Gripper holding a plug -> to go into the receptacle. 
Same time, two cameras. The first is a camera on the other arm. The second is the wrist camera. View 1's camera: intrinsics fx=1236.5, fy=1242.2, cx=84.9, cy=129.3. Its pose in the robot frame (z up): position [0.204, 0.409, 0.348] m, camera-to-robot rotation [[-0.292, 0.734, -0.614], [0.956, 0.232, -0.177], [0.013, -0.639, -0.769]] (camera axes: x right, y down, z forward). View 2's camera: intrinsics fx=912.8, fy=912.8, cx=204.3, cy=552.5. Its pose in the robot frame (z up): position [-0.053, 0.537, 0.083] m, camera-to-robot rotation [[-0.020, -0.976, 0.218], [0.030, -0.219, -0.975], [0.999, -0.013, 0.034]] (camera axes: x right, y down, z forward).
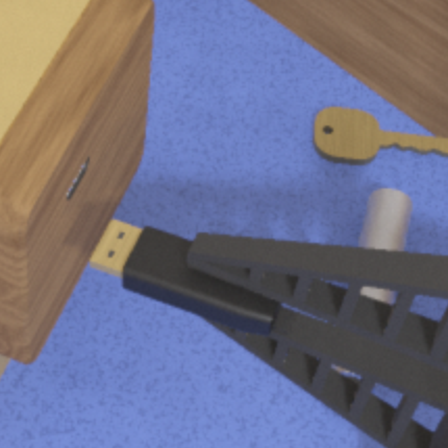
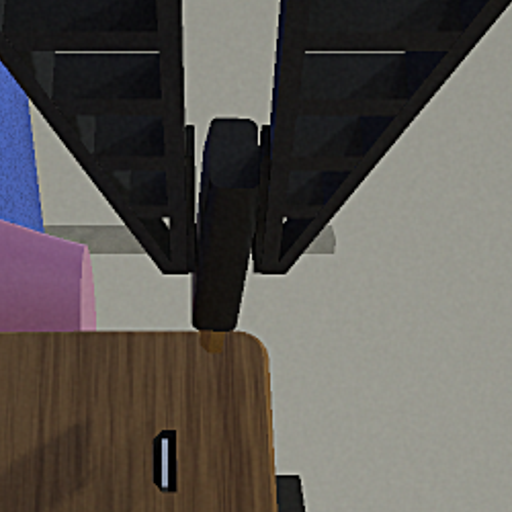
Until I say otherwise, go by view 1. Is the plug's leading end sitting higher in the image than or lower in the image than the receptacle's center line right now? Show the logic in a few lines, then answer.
Tip at x=100, y=244, receptacle at x=78, y=179
Gap along the axis ≈ 16.4 mm
Pushed straight in, it lands at x=41, y=222
Its miss has a component of 52.4 px toward the bottom of the picture
Scale that way ≈ 3.83 px/mm
Offset = 52.4 / 3.83 = 13.7 mm
So: Lower
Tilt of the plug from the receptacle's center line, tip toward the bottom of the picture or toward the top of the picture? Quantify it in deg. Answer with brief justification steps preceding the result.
Tip at x=100, y=244
30 mm back along its center line: x=213, y=284
If it were straight, that would be at x=212, y=287
The difference has a component of 2.9 px toward the top of the picture
At about 4.13 px/mm, that's 2.9 / 4.13 = 0.7 mm
Its tail end leans asin(0.7 / 30) = 1° that way, so its tip points toward the bottom of the picture
So: Down, 1°
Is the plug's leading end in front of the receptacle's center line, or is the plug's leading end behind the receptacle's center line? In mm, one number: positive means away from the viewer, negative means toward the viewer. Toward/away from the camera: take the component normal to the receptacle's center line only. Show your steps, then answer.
View 1: tip at x=100, y=244, receptacle at x=78, y=179
View 2: tip at x=210, y=324, receptacle at x=164, y=460
Let g be the gap along the axis, d the offset away from view 1's camera, and s the offset downward in view 1
s ≈ 13.7 mm
In view 1 it looks 10.7 mm out along the axis: 0.97 g + 0.24 d - 0.01 s = 10.7
In view 2 it looks 10.2 mm across the axis (right is positive): -0.84 d - 0.54 s = 10.2
Solving: g = 16.4 mm, d = -21.0 mm
So: -21.0
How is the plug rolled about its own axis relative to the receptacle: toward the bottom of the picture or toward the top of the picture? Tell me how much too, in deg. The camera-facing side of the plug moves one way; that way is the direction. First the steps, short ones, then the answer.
Across its tip, its midline runs from x=88, y=265 to x=111, y=224
Matched to the receptacle, that would run from x=88, y=265 to x=111, y=223
So it's rolled about 1° toward the top of the picture
So: Up, 1°
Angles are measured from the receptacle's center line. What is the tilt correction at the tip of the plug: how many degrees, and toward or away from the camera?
2° toward the camera
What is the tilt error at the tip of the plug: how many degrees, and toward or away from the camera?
2° away from the camera
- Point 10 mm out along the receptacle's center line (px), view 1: x=112, y=192
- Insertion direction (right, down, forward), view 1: [-0.91, -0.32, 0.25]
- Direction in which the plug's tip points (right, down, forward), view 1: [-0.91, -0.29, 0.29]
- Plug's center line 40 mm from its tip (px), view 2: x=230, y=183
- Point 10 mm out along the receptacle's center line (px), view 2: x=164, y=439
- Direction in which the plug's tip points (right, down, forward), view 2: [-0.08, 0.34, 0.94]
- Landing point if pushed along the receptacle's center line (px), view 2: x=207, y=366
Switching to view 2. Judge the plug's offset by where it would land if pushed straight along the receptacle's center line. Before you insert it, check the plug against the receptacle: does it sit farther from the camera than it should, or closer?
Farther
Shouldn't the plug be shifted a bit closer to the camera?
Yes
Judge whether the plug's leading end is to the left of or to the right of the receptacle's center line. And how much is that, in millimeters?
Right, 9.0 mm
